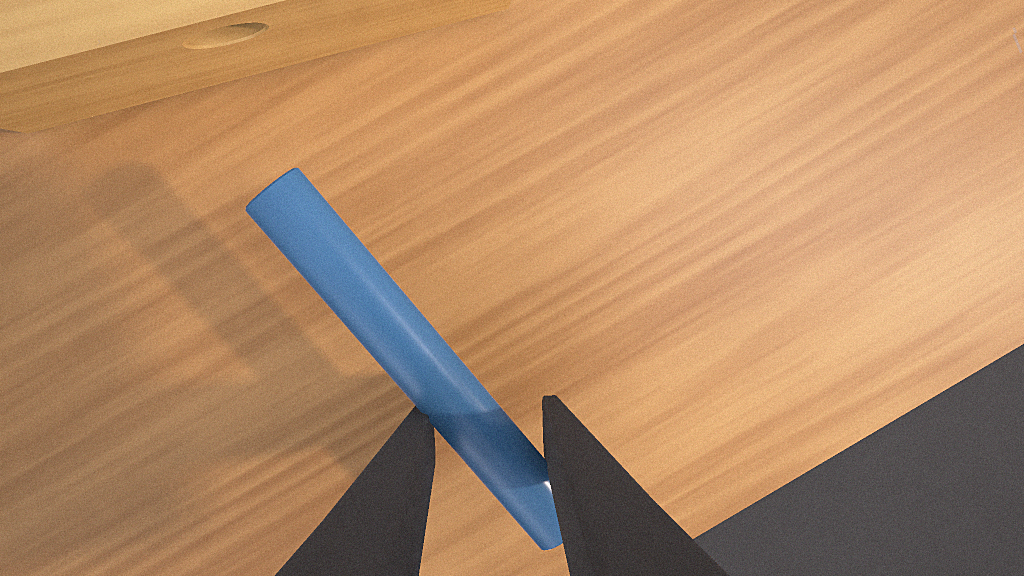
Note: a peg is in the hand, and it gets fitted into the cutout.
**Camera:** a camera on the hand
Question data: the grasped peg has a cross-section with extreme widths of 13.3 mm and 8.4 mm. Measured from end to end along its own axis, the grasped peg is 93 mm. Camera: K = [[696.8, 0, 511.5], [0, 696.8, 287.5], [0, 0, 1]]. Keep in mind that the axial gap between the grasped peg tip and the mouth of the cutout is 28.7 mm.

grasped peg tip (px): [270, 187]
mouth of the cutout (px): [226, 36]
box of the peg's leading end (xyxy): [245, 167, 295, 208]
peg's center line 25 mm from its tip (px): [356, 287]
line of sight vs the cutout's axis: 74 degrees
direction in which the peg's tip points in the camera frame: [-0.62, -0.77, -0.17]
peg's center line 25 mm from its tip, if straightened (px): [309, 311]
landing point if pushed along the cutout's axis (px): [223, 38]
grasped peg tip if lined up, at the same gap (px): [273, 186]
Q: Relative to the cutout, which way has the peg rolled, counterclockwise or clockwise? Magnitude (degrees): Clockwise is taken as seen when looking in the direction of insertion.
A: 4 degrees counterclockwise
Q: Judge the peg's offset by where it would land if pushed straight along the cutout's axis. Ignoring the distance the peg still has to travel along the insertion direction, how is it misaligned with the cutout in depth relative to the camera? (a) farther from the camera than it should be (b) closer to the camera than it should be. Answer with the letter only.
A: a
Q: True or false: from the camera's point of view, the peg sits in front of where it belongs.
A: False
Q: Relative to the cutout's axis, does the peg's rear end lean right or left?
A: right
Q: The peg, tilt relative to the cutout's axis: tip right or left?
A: left
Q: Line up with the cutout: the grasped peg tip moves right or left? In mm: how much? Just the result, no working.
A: 1 mm right
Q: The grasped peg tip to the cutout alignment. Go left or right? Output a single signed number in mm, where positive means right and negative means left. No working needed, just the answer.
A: 1
